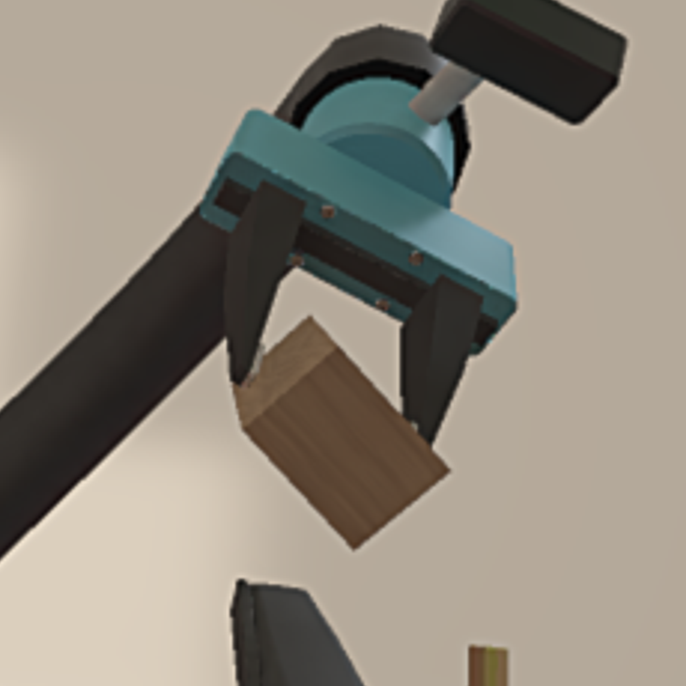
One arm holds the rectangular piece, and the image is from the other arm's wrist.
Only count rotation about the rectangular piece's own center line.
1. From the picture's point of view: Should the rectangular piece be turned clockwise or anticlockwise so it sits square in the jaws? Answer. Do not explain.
Anticlockwise

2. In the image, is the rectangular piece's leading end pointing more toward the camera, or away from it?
Toward
